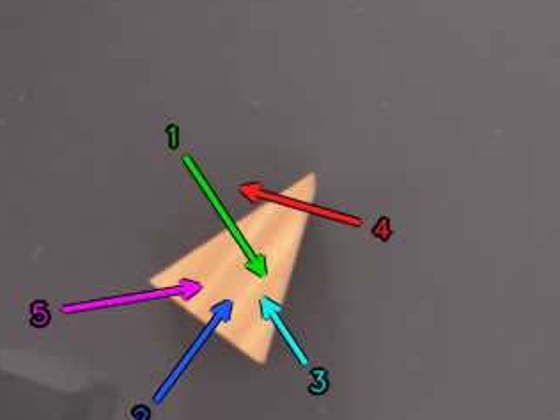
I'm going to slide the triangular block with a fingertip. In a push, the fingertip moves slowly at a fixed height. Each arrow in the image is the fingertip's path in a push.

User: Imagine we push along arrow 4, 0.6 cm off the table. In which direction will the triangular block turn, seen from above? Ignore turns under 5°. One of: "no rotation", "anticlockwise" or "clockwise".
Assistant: anticlockwise
